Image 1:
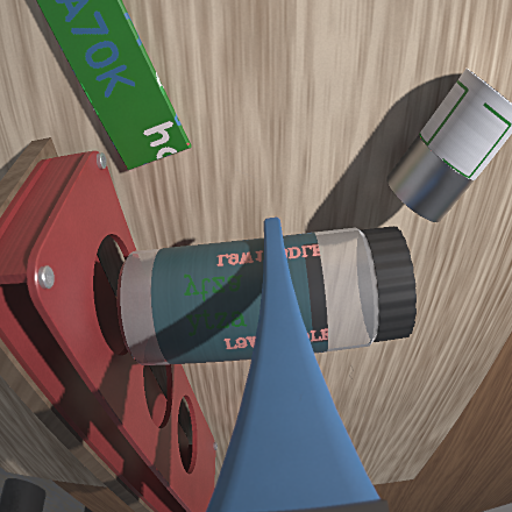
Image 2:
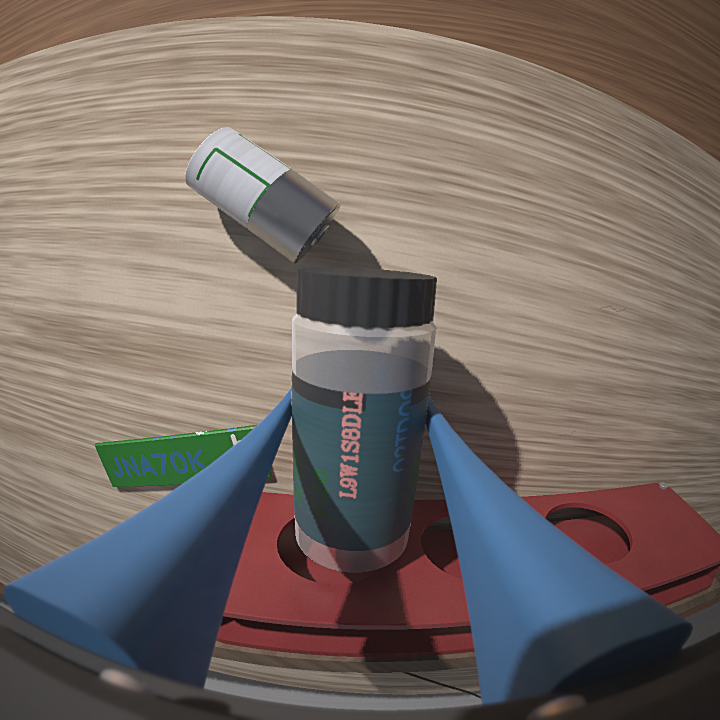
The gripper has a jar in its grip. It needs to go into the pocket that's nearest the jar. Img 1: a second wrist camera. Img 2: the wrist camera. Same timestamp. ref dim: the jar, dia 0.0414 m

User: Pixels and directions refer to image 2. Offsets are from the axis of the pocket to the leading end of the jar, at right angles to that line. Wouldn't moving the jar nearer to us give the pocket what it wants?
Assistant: No
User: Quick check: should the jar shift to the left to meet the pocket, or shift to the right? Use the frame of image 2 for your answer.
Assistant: It should shift to the left.
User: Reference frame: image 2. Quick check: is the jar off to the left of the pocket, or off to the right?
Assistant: It's off to the right.
